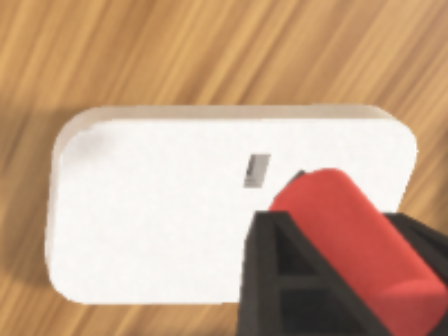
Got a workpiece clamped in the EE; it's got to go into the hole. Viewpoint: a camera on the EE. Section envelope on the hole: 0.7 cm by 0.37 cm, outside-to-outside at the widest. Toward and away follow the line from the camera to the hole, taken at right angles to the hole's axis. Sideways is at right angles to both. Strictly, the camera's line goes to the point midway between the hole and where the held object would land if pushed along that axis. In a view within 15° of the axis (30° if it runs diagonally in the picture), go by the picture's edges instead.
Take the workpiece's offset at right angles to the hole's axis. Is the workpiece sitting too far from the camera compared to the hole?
No
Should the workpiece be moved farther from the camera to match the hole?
Yes
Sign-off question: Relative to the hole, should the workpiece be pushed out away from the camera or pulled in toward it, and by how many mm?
Out away from the camera, 6.5 mm
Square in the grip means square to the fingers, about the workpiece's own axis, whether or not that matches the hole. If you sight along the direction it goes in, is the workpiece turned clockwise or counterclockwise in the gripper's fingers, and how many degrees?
Clockwise, 26 degrees
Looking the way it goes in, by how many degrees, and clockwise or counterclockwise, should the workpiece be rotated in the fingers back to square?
It should be rotated 26° counterclockwise back to square.
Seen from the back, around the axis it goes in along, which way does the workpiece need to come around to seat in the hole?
Counterclockwise
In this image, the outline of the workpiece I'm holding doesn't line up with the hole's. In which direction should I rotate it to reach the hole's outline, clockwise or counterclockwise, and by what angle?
Counterclockwise, 28°.
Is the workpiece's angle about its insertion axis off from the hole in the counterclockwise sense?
No.
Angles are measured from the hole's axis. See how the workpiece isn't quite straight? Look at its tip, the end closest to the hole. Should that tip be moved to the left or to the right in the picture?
Left
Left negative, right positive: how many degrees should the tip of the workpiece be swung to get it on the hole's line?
-3°
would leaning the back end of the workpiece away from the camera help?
no
